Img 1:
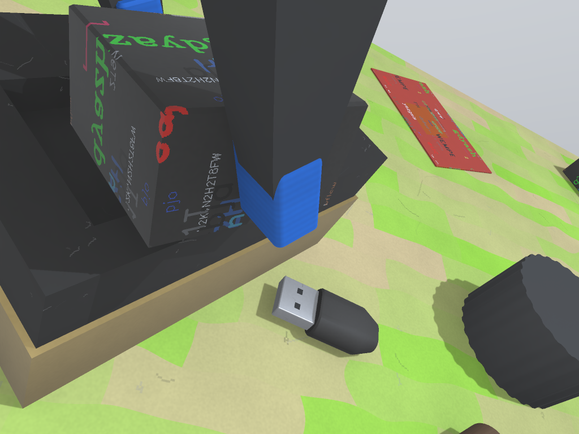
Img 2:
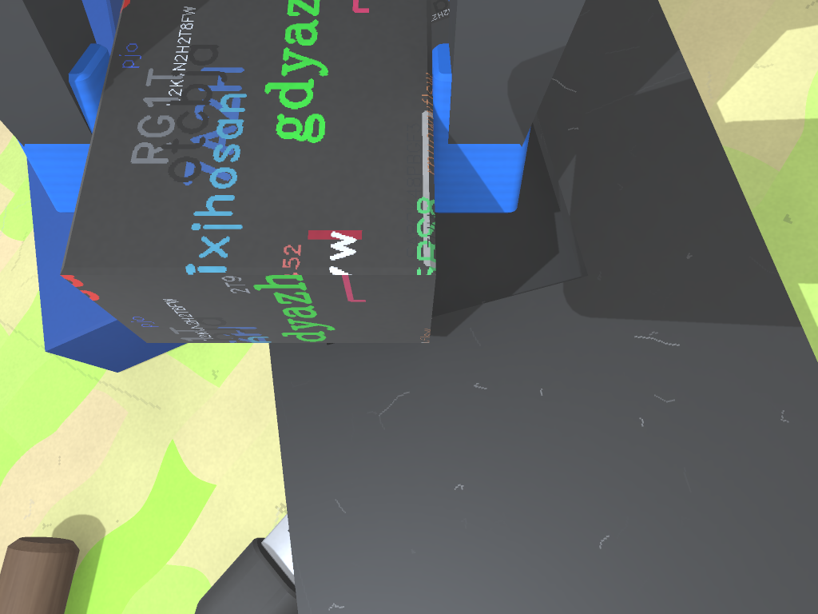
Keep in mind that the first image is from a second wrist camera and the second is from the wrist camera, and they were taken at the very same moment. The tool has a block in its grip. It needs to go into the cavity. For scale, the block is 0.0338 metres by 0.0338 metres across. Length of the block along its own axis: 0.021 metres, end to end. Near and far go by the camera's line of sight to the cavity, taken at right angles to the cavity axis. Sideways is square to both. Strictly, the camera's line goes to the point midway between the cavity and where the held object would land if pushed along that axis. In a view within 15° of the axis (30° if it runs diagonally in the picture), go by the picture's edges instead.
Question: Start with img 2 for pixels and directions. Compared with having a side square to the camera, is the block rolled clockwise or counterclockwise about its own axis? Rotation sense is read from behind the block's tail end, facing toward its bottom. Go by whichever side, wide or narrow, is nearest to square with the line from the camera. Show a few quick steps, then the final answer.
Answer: Across its bottom, its midline runs from (172, 220) to (423, 220)
Square to the camera, that would run from (174, 259) to (415, 184)
So it's rolled about 20° clockwise
=> Clockwise
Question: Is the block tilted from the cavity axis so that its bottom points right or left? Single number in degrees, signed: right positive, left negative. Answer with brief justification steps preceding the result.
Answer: Bottom at (298, 220)
20 mm back along its center line: (264, 122)
If it were straight, that would be at (214, 136)
The difference has a component of 48.6 px right
At about 9.91 px/mm, that's 48.6 / 9.91 = 4.9 mm
Its tail end leans asin(4.9 / 20) = 14° that way, so its bottom points left
=> -14
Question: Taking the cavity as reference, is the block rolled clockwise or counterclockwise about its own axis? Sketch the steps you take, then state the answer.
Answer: Across its bottom, its midline runs from (172, 220) to (423, 220)
Matched to the cavity, that would run from (171, 241) to (421, 201)
So it's rolled about 10° clockwise
=> Clockwise
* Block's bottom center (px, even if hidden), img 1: (200, 167)
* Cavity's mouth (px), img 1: (134, 132)
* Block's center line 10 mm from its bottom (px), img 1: (209, 117)
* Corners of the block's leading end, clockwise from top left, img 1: (74, 127), (231, 118), (322, 205), (150, 247)
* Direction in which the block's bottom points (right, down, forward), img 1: [-0.28, 0.77, 0.57]
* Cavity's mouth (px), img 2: (426, 195)
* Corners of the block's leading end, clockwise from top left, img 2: (189, 118), (422, 118), (424, 340), (153, 340)
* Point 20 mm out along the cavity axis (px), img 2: (383, 109)
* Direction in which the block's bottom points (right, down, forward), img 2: [0.00, 0.37, 0.93]
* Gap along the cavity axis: 6.8 mm
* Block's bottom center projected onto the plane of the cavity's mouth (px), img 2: (318, 241)
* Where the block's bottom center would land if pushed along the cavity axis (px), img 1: (188, 191)
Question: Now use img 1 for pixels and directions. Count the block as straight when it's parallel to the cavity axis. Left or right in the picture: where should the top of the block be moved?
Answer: Right
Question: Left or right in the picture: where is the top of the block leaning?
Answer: Left
